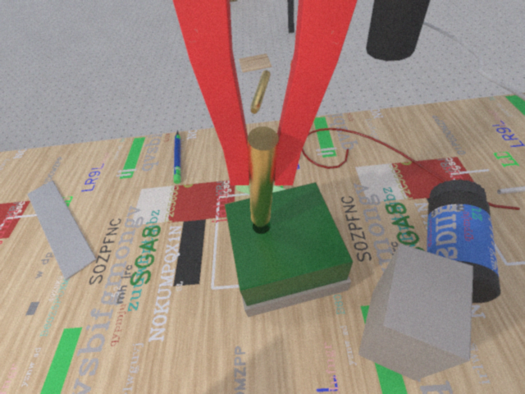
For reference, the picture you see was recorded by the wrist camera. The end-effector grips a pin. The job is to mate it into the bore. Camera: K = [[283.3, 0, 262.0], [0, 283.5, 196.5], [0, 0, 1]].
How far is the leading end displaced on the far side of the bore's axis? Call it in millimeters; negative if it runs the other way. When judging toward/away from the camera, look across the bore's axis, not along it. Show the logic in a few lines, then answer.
Leading end at (260, 221), bore at (261, 226)
Gap along the axis ≈ 7.6 mm
Pushed straight in, it lands at (261, 226)
Its miss has a component of 0.8 px closer to the camera
Scale that way ≈ 1.13 px/mm
Offset = 0.8 / 1.13 = 0.7 mm
So: -0.7

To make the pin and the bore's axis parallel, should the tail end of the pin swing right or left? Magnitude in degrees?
5° left

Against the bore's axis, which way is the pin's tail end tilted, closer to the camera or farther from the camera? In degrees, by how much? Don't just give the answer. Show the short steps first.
Leading end at (260, 221)
50 mm back along its center line: (261, 187)
If it were straight, that would be at (251, 174)
The difference has a component of 13.3 px closer to the camera
At about 1.29 px/mm, that's 13.3 / 1.29 = 10.3 mm
Its tail end leans asin(10.3 / 50) = 12° that way, so its leading end points farther from the camera
So: 12° closer
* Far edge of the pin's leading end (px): (259, 215)
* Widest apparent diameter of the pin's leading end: 13 px
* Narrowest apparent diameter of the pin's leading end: 12 px
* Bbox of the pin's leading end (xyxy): [254, 215, 266, 227]
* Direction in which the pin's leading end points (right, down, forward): [-0.02, 0.46, 0.89]
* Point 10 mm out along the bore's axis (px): (260, 218)
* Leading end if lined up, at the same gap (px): (260, 220)
